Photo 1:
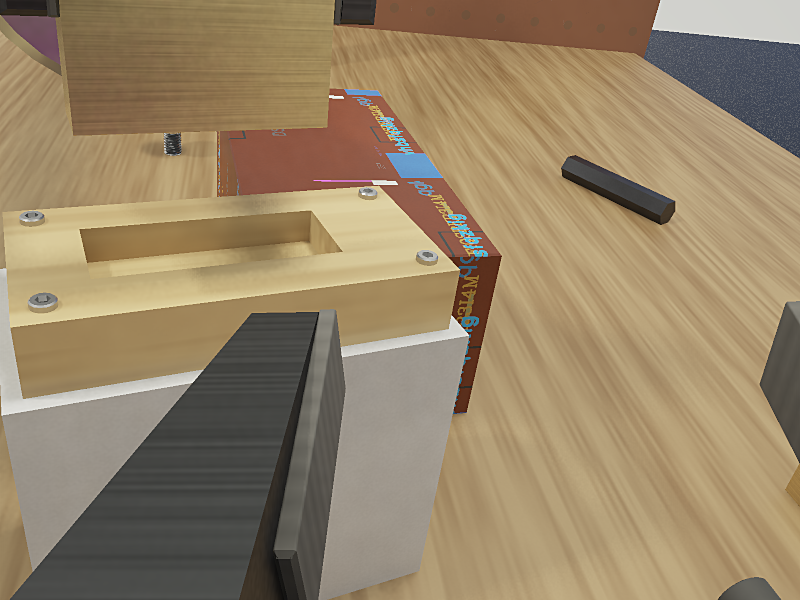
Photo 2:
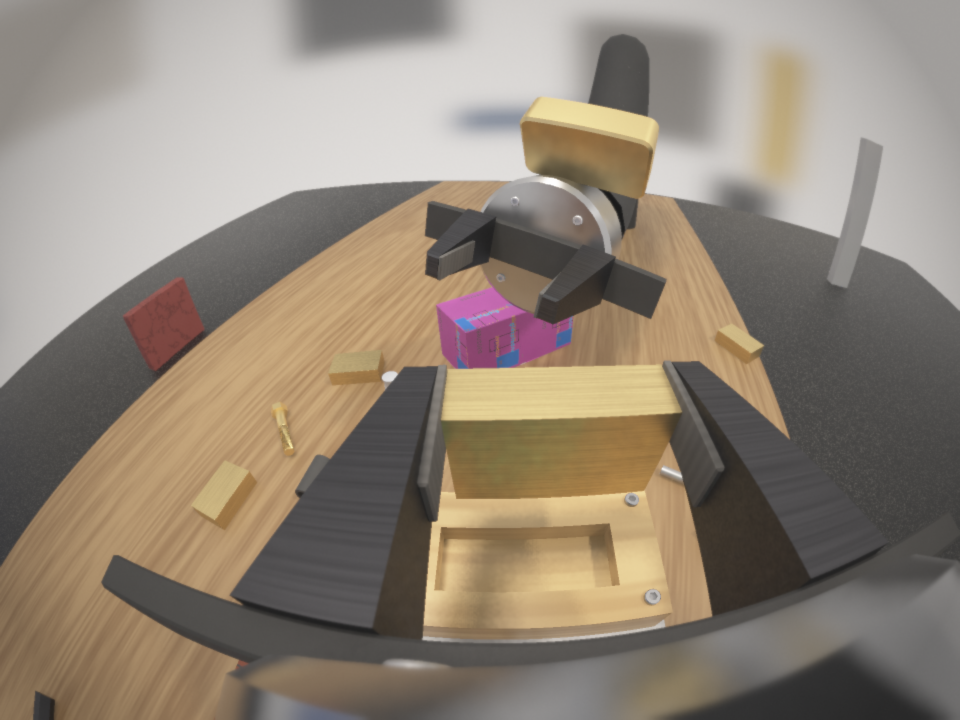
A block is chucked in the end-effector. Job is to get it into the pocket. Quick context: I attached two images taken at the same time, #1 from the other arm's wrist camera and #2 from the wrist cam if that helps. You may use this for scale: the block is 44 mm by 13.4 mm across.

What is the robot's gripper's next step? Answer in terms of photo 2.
Tilt the block's upper end 3° away from the viewer, pivoting on its leading end. Move the block 3 mm to the left and 10 mm toward the viewer. Then guide it straight in.
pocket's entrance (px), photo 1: (213, 240)
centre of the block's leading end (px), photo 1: (200, 120)
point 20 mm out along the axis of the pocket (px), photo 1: (213, 152)
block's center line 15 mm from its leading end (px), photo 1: (198, 34)
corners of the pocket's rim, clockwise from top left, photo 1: (79, 229), (311, 210), (343, 251), (90, 279)
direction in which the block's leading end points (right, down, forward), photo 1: [-0.11, 0.87, 0.48]
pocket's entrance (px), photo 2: (527, 558)
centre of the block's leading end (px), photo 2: (550, 473)
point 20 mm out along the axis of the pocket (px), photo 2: (531, 526)
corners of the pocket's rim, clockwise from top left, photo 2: (440, 527), (609, 523), (620, 585), (434, 590)
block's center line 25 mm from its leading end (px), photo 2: (561, 401)
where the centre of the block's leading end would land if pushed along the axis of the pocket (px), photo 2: (541, 531)
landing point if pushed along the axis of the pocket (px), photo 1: (202, 263)

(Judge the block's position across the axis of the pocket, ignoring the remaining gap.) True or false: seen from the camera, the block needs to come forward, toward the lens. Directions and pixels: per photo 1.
False

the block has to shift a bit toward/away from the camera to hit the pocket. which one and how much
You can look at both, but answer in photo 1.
away, 10 mm
